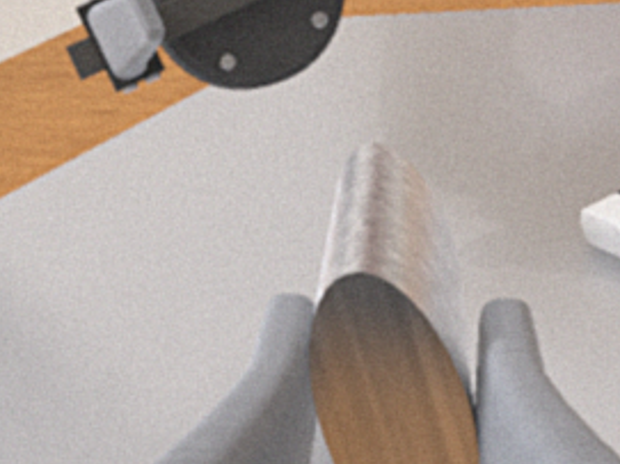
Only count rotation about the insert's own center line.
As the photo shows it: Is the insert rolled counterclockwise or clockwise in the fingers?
Counterclockwise
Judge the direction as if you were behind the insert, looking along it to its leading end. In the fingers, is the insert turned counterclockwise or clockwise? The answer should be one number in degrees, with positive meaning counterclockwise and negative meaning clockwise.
17
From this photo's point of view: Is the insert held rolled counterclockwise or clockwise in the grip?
Counterclockwise
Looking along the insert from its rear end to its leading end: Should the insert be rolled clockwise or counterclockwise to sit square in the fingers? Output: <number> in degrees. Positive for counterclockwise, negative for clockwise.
-17
